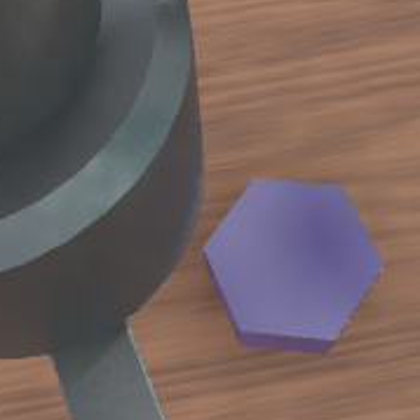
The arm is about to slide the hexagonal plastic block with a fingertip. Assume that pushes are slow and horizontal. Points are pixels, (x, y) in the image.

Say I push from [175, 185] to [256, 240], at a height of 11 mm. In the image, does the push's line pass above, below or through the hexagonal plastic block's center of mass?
Through it

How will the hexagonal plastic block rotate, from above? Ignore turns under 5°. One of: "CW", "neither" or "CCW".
neither
